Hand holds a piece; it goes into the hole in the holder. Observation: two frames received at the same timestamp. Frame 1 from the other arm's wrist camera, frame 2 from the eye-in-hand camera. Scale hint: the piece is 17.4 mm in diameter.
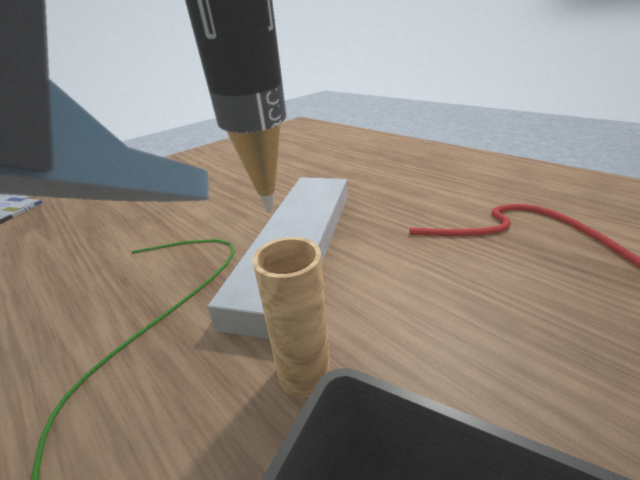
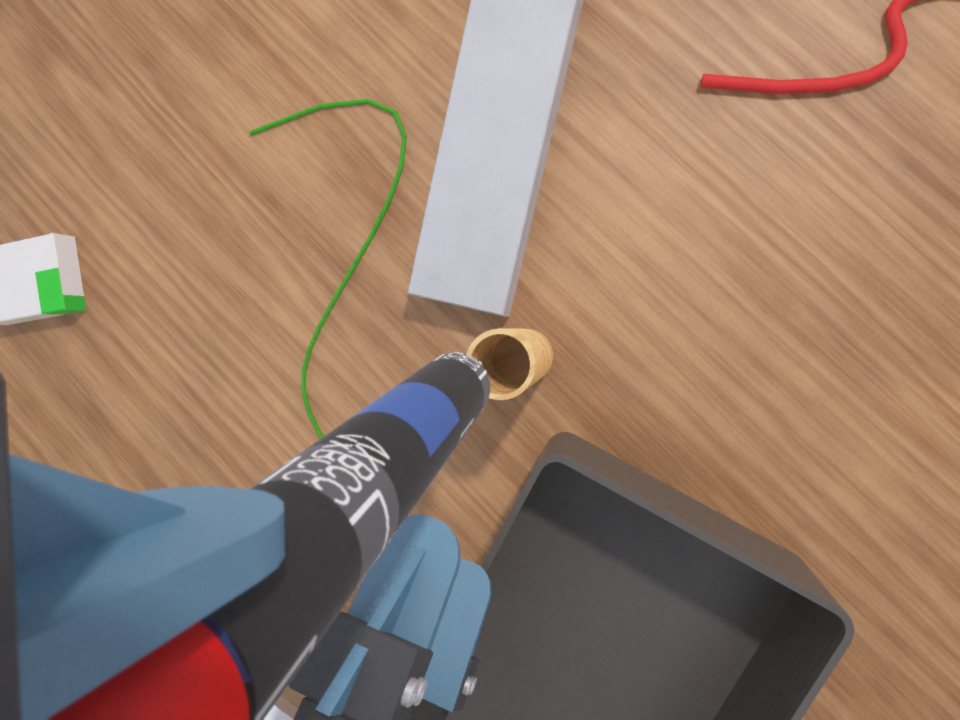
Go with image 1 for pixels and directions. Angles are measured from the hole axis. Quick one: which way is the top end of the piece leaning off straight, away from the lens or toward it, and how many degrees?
Toward the lens, 8°

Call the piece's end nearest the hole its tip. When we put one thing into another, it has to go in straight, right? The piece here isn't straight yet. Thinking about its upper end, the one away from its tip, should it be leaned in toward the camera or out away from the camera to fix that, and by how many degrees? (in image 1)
Out away from the camera, 8 degrees.

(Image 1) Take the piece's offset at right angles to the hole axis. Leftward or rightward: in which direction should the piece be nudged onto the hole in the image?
Rightward

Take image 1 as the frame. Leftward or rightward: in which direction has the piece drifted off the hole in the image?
Leftward

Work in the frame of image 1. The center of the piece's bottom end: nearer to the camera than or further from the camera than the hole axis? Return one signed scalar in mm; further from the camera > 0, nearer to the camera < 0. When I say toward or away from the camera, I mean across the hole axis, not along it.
+2

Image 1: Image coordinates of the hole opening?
(286, 255)

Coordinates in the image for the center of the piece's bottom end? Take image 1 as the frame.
(269, 211)

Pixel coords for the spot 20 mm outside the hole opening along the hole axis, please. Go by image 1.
(278, 201)

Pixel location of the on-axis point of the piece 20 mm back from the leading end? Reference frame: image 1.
(258, 151)

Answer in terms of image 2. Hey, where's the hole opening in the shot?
(499, 364)

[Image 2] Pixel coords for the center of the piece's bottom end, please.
(478, 364)

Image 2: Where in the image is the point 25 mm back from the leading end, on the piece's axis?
(459, 383)

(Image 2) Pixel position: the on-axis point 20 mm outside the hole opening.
(487, 368)

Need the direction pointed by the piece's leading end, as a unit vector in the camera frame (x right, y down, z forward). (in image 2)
[0.19, -0.19, 0.96]

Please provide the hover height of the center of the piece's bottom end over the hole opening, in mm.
16 mm

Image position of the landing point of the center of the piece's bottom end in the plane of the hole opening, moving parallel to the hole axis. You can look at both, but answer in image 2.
(489, 361)

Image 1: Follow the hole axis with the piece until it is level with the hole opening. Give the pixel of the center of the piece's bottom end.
(277, 254)
